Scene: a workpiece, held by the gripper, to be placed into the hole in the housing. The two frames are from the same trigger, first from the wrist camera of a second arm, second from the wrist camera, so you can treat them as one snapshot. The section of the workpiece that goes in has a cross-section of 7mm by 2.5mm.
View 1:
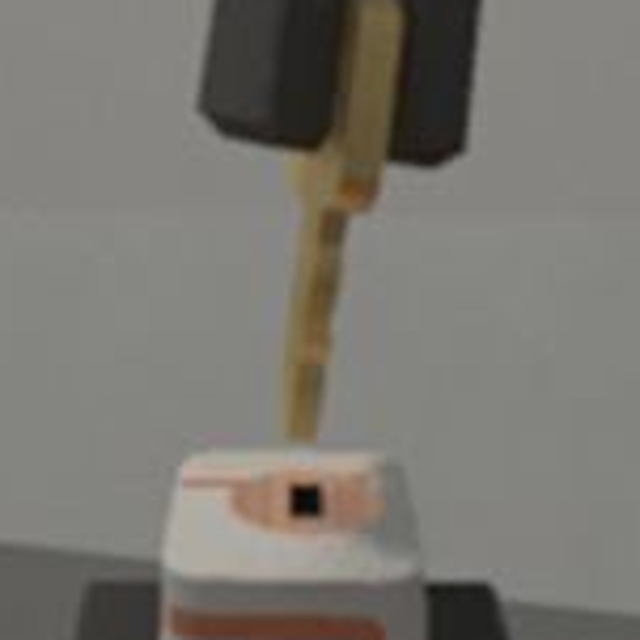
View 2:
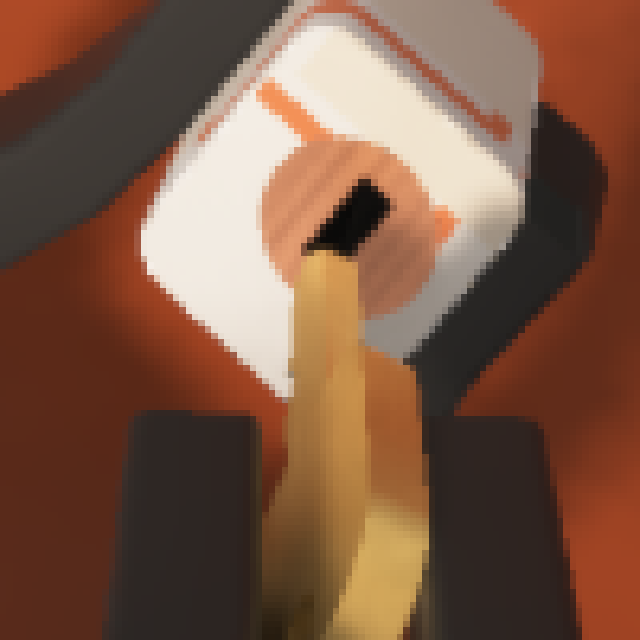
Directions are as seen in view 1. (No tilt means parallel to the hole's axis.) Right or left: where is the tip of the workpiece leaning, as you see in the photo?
left
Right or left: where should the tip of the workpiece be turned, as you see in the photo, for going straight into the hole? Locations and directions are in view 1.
right
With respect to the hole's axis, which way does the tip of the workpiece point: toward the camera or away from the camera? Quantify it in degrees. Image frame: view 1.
toward, 7 degrees
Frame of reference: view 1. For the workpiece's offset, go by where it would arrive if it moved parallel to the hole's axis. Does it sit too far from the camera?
No.
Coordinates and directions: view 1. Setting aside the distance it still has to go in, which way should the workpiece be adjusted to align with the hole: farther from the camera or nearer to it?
Farther
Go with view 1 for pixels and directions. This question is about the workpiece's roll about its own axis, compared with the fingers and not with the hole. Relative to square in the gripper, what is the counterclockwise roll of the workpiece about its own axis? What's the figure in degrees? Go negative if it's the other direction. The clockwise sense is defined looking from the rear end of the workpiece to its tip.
-25
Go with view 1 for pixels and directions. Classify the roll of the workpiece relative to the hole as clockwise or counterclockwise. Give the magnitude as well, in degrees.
counterclockwise, 13 degrees
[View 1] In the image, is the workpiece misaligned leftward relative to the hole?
Yes
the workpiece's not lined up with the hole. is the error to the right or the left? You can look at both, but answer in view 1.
to the left
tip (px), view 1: (297, 437)
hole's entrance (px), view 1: (305, 501)
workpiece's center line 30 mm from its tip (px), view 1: (345, 69)
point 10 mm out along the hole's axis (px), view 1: (305, 372)
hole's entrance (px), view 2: (348, 227)
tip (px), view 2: (318, 276)
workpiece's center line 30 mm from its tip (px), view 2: (326, 608)
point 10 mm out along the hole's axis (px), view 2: (325, 311)
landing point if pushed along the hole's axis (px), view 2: (330, 232)
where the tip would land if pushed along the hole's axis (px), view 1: (297, 507)
